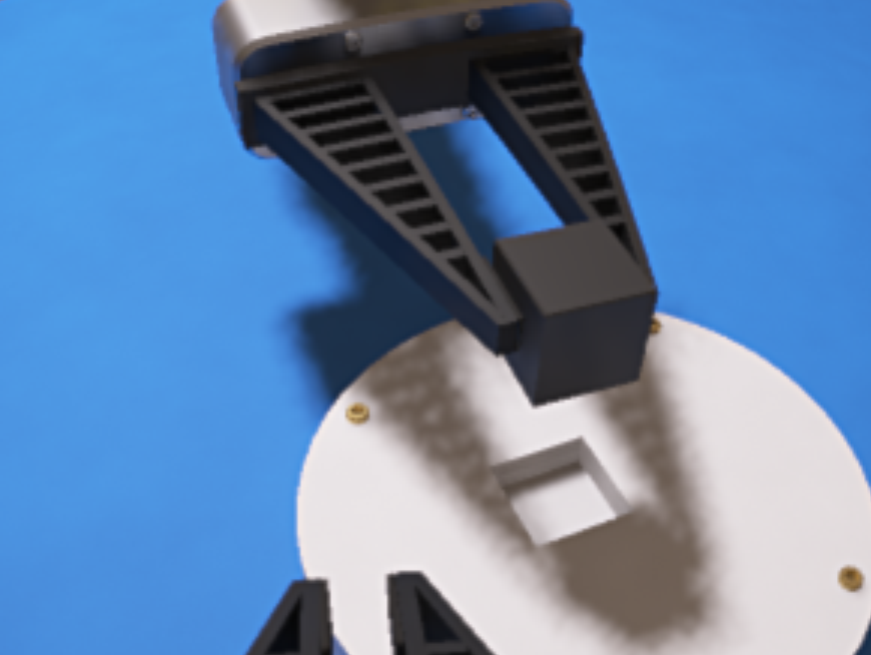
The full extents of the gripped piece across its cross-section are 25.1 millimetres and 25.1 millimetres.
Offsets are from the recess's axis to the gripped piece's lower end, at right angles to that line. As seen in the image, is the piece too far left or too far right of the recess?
Too far left
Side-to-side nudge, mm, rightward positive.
3.6 mm
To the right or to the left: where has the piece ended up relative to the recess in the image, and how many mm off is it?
To the left, 3.6 mm
